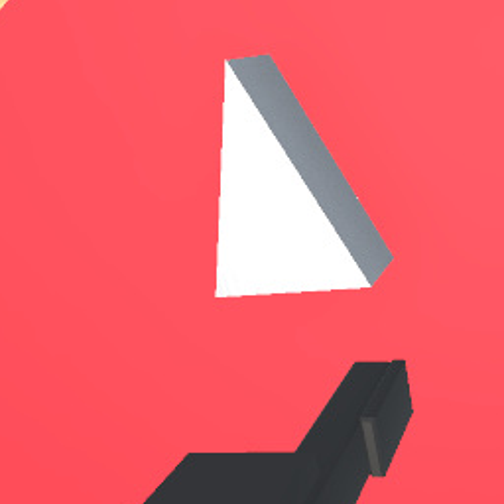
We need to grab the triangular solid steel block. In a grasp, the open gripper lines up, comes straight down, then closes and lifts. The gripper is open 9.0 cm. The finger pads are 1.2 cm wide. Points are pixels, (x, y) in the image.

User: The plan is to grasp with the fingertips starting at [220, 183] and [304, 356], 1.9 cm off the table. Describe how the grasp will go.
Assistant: It slips out of the fingers as they lift.
